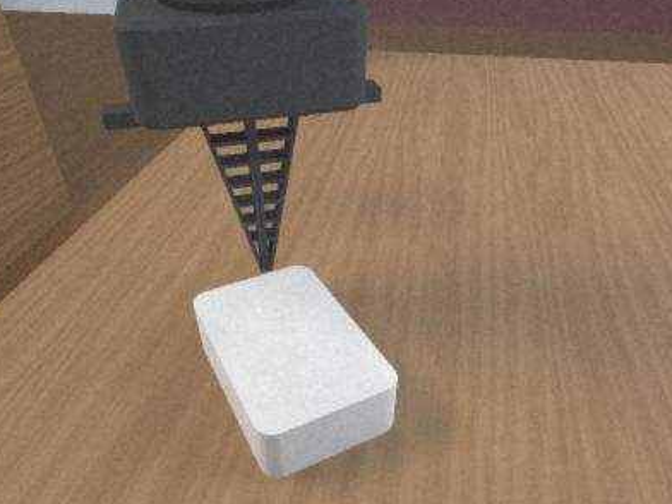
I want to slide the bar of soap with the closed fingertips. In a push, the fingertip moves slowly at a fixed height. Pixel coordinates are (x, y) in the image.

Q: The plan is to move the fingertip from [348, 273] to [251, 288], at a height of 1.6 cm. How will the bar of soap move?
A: It slides, and turns counterclockwise by about 25° (seen from above).
